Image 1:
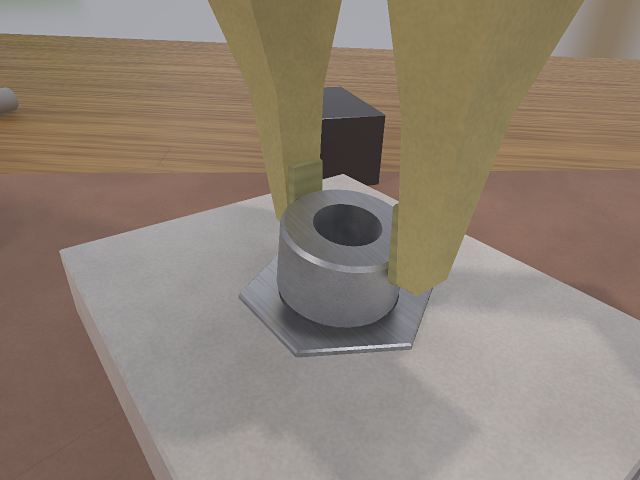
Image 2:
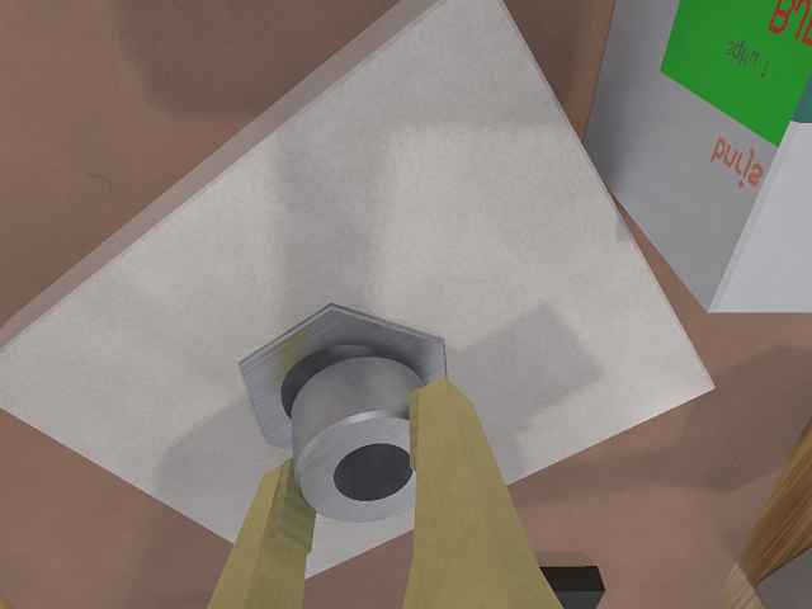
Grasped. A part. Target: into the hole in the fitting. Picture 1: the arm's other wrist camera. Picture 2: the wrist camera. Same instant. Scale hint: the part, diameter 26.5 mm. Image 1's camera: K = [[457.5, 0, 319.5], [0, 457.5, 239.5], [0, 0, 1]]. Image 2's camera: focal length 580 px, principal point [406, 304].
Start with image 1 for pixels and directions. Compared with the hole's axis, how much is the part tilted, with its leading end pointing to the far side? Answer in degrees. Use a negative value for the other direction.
8
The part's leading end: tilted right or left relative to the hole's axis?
Left
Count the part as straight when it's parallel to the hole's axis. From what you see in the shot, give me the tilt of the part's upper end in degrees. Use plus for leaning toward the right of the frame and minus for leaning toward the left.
5°
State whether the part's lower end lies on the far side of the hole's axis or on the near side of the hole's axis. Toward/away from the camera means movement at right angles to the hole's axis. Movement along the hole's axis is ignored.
Near side
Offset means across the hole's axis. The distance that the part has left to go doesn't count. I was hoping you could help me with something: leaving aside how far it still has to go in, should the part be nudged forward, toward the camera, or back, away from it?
back
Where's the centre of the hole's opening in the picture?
[338, 287]
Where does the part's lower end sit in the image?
[337, 280]
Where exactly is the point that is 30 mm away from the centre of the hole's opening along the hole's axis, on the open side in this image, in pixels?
[346, 161]
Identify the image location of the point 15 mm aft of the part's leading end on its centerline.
[347, 224]
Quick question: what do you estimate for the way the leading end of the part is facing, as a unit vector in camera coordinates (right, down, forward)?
[-0.10, 0.78, 0.62]
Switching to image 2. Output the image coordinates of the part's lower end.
[361, 412]
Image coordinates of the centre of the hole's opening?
[350, 397]
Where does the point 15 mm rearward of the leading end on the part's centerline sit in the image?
[373, 472]
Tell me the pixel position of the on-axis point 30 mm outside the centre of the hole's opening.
[346, 537]
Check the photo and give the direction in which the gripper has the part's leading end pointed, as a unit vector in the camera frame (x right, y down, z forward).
[-0.21, -0.52, 0.83]
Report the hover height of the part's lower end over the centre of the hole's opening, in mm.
4 mm
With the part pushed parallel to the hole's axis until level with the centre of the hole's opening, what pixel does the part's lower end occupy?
[361, 399]
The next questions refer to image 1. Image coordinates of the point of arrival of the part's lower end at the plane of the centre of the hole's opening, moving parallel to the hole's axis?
[336, 293]
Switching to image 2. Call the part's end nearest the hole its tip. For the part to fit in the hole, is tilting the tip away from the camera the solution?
No
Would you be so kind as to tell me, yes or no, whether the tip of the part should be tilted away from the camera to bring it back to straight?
No
